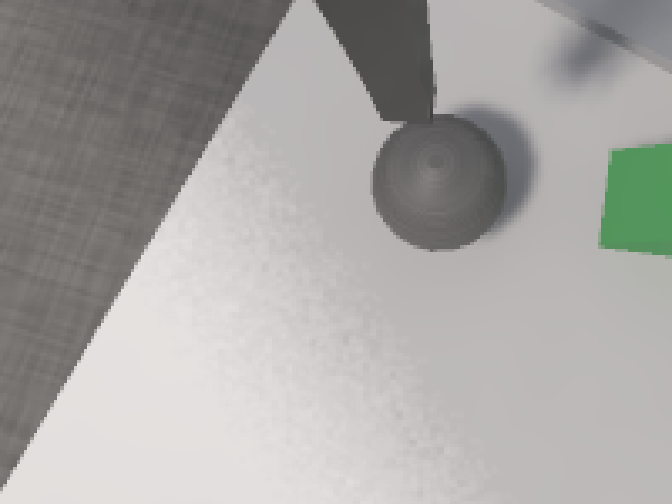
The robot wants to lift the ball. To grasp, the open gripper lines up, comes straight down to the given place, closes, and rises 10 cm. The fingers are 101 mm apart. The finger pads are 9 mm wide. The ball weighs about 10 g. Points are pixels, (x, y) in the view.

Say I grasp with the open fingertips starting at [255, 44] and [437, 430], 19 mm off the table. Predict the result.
The fingers miss it, and close on air.
